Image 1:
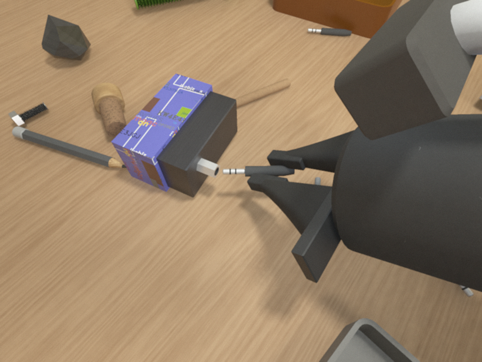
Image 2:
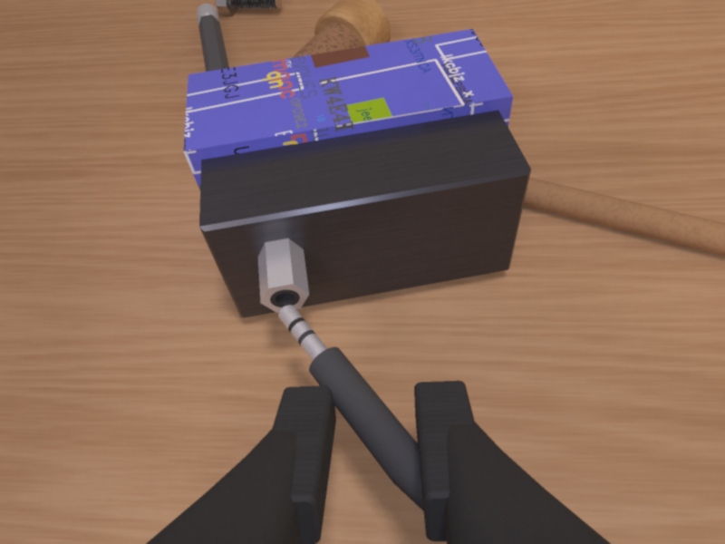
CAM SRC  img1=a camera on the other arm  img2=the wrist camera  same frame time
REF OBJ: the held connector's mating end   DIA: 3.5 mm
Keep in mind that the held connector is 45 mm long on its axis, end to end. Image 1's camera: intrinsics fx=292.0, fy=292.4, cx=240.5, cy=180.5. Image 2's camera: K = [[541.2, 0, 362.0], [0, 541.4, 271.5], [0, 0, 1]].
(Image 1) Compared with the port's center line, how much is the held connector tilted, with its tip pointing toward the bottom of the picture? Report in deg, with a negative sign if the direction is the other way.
22.7
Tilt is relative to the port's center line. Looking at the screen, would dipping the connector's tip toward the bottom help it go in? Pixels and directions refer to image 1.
No
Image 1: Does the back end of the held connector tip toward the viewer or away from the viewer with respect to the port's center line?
Away
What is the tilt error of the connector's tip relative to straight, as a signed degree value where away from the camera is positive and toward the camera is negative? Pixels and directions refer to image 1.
-14.1°
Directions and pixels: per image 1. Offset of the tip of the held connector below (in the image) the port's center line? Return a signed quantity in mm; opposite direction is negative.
-1.3
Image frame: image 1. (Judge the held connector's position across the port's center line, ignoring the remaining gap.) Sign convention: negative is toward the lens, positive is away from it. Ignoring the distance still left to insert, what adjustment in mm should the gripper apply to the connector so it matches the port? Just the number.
2.1
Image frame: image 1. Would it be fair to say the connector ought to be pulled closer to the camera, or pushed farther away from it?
pushed
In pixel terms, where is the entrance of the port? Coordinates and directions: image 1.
(216, 171)
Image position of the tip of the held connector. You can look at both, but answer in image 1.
(222, 171)
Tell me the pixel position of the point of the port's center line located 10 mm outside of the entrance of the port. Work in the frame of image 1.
(230, 177)
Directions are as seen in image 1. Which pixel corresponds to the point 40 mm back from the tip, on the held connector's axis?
(286, 170)
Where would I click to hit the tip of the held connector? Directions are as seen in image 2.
(284, 310)
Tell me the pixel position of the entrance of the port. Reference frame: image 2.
(285, 298)
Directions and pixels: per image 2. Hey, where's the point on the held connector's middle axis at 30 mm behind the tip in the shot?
(379, 429)
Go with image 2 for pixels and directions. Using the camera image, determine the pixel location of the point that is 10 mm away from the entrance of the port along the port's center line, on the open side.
(289, 340)
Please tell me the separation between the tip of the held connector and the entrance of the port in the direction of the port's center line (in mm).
4.6 mm
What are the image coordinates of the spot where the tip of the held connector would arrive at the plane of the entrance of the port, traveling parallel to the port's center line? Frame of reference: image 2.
(283, 291)
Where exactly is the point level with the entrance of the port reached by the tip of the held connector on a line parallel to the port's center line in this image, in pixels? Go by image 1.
(216, 169)
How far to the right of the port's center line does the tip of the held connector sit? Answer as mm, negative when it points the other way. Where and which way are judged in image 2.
-0.2
